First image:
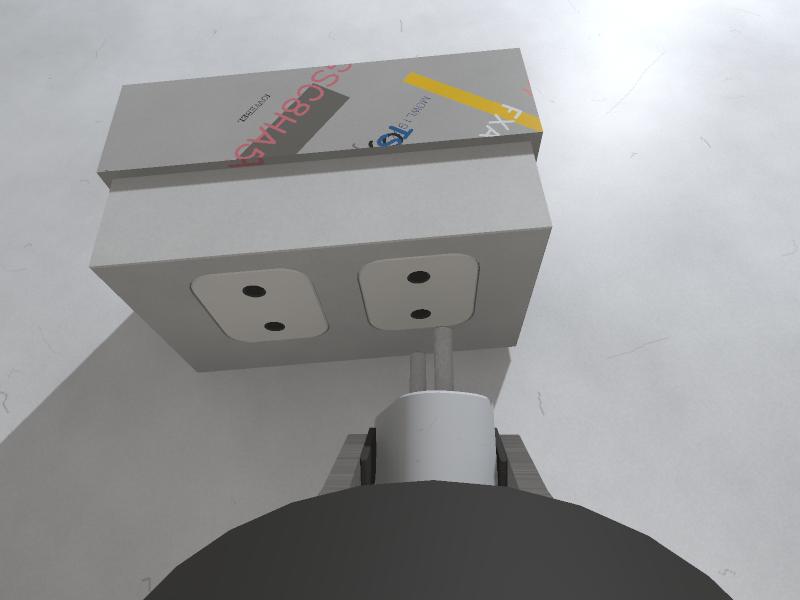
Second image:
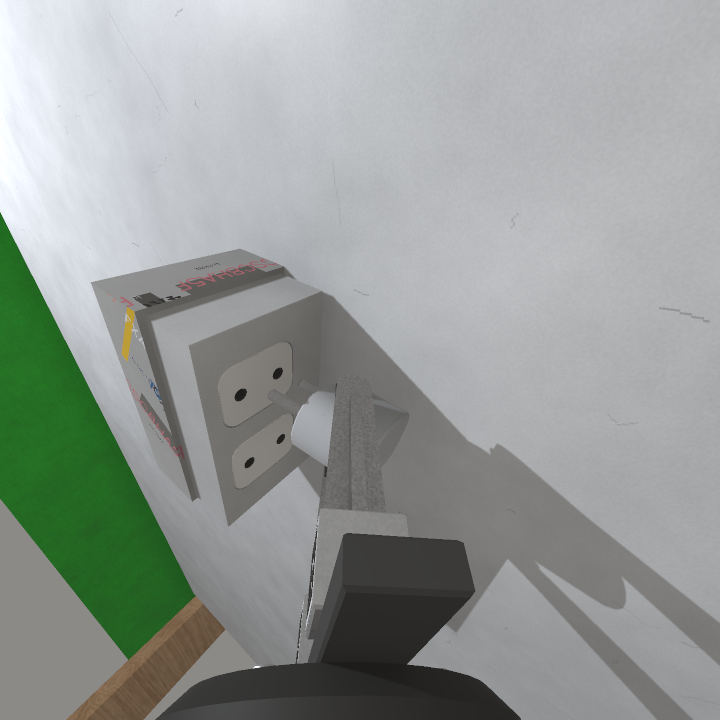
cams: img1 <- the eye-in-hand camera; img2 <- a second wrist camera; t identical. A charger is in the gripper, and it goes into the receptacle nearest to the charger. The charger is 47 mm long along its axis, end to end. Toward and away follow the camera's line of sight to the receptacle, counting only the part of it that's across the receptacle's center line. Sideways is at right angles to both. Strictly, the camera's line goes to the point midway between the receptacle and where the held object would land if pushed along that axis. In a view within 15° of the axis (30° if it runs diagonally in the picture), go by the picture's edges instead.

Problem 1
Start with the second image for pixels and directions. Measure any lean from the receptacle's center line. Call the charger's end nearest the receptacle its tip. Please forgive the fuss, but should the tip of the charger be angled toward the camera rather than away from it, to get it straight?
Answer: No
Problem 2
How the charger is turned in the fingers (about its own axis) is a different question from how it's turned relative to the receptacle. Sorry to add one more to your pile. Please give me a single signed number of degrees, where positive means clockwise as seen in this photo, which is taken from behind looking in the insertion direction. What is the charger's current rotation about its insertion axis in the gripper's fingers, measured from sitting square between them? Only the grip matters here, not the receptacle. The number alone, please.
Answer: 20
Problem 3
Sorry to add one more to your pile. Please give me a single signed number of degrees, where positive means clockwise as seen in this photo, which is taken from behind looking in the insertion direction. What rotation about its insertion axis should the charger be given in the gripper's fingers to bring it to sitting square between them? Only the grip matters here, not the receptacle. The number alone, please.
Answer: -20
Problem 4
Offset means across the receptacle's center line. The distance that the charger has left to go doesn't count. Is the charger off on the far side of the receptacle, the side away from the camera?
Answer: Yes
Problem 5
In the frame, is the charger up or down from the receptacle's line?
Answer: It's up from the line in the frame.
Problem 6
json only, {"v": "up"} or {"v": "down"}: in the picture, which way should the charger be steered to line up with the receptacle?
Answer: {"v": "down"}
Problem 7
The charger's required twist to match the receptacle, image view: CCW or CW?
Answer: CCW
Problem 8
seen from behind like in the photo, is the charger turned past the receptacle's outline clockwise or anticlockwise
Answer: clockwise
